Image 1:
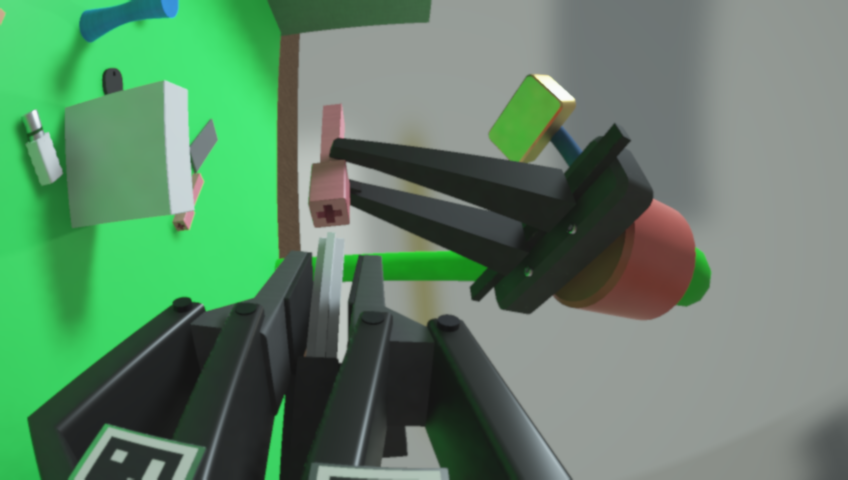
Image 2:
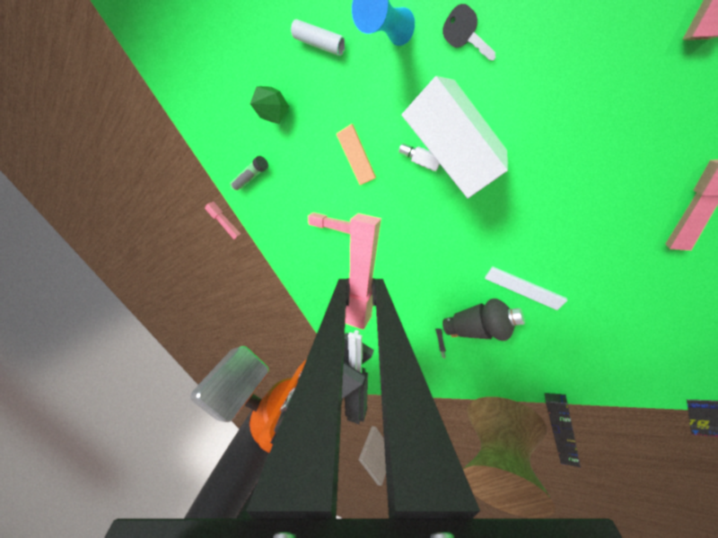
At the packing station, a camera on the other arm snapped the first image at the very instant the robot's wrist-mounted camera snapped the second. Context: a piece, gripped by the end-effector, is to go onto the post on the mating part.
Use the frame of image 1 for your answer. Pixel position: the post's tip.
[332, 239]

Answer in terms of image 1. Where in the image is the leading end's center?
[329, 214]

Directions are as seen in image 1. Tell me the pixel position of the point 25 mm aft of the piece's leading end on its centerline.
[331, 169]

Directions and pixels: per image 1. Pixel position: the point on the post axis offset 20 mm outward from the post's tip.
[336, 196]

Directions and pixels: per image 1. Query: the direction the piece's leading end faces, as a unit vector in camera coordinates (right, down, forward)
[0.13, 0.74, -0.66]

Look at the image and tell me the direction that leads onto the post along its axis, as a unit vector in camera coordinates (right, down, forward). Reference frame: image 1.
[0.05, 0.77, -0.64]

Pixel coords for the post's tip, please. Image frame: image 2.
[355, 334]

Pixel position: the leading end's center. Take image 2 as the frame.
[358, 319]

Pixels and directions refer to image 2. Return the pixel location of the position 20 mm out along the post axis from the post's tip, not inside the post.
[354, 312]

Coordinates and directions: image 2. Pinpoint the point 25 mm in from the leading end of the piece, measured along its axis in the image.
[360, 286]

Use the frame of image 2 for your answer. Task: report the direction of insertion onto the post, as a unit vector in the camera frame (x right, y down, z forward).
[0.00, 0.80, 0.60]

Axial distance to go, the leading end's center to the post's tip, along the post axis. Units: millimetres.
12.4 mm

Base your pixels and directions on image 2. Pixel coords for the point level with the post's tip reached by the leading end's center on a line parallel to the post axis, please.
[358, 332]

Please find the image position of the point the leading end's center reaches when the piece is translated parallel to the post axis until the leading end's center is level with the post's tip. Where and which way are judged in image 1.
[326, 241]

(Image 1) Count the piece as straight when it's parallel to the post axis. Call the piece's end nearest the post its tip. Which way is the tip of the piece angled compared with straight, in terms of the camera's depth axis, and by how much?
Toward the camera, 3°

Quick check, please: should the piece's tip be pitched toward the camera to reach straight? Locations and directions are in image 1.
No

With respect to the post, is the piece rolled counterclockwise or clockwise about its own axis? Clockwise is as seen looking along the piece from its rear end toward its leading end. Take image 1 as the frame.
Clockwise

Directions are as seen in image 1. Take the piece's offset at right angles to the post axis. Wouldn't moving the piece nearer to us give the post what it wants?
Yes

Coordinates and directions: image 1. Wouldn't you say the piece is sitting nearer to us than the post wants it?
No

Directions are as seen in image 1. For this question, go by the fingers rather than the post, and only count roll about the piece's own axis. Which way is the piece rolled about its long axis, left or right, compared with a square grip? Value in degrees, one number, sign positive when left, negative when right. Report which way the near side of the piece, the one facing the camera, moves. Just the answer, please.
24

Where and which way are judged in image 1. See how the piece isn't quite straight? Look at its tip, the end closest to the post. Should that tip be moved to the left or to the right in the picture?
Left

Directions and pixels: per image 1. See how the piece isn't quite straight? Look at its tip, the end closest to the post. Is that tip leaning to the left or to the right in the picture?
Right

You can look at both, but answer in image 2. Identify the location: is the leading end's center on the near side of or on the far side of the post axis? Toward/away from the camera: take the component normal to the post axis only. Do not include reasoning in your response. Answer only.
Far side

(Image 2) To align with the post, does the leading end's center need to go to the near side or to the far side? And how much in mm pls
1.6 mm to the near side
